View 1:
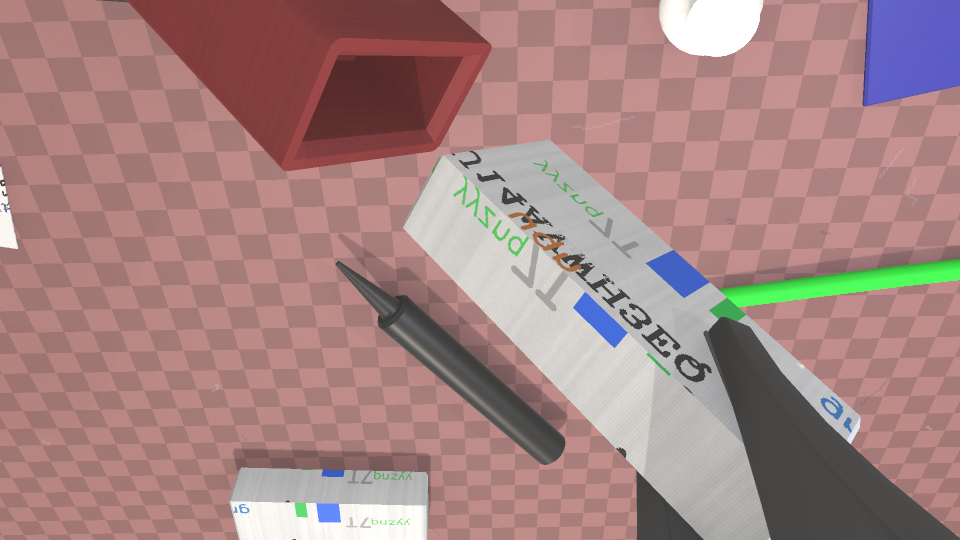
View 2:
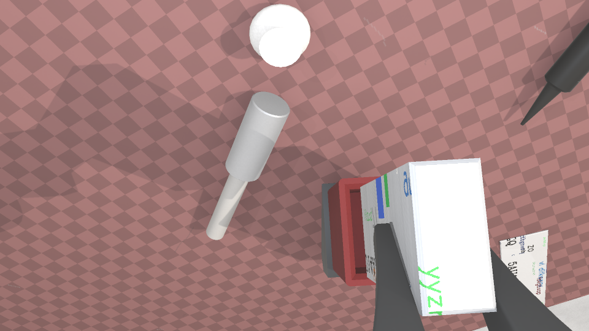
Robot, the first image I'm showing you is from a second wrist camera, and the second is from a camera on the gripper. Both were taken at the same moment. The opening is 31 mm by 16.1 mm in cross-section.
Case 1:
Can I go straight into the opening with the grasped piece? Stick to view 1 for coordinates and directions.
Yes. It's lined up and straight, so guide it straight in.
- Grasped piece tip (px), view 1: (477, 177)
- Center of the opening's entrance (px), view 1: (394, 103)
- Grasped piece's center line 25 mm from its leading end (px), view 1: (588, 283)
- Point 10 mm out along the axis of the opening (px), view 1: (432, 140)
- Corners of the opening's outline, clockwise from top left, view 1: (344, 62), (470, 63), (432, 135), (307, 149)
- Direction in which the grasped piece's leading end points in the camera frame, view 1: [-0.67, -0.67, 0.32]
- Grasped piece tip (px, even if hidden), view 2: (384, 230)
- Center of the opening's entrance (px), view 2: (375, 230)
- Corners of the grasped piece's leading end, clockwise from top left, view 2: (362, 189), (399, 187), (406, 271), (369, 273)
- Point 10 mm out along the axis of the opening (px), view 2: (380, 230)
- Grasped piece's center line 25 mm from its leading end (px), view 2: (402, 231)
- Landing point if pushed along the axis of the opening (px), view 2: (373, 229)
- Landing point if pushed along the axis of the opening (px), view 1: (396, 100)
